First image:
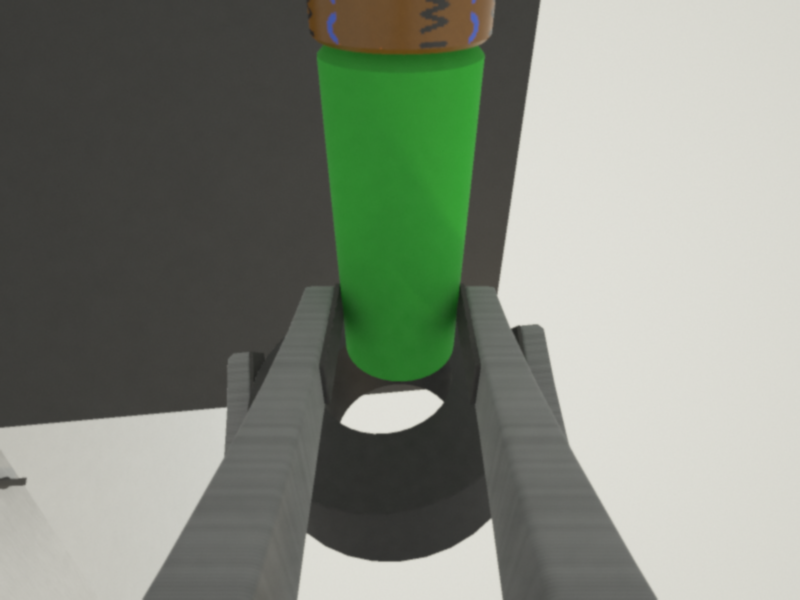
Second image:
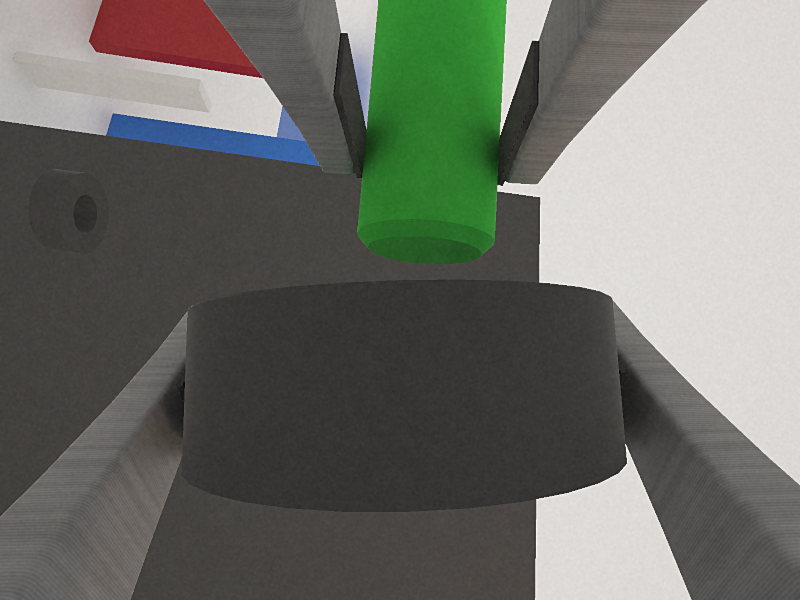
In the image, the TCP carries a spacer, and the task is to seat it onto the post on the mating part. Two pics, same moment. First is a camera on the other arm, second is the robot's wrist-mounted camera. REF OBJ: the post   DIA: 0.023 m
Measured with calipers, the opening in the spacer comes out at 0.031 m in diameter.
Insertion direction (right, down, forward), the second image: [0.08, -0.99, 0.13]
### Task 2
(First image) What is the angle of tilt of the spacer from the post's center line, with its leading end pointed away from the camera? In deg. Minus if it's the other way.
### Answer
0
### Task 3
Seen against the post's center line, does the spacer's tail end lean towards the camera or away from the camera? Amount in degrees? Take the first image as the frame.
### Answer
0°
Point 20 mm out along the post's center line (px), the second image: x=415, y=371
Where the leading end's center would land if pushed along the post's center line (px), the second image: x=405, y=251
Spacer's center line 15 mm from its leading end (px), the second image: x=402, y=405
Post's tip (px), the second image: x=424, y=251
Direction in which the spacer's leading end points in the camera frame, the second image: [-0.03, -0.99, 0.13]
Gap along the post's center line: 10.7 mm
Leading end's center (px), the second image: x=400, y=313
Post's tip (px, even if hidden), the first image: x=399, y=346
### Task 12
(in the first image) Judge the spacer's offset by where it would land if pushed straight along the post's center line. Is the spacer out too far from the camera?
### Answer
Yes
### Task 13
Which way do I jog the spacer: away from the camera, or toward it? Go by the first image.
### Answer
toward
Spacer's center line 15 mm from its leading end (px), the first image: x=392, y=415
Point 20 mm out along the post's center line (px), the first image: x=399, y=404
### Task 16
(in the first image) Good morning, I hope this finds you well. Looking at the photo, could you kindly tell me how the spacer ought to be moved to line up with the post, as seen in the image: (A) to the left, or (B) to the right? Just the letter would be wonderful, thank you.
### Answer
B
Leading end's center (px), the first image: x=385, y=376
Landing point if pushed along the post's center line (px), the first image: x=384, y=344
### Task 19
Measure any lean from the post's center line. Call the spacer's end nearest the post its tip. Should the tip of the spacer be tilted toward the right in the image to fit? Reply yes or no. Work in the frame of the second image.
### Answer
yes
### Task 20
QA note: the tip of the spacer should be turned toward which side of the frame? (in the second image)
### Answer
Right
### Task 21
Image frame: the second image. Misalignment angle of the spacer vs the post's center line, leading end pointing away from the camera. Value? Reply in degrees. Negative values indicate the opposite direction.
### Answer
0
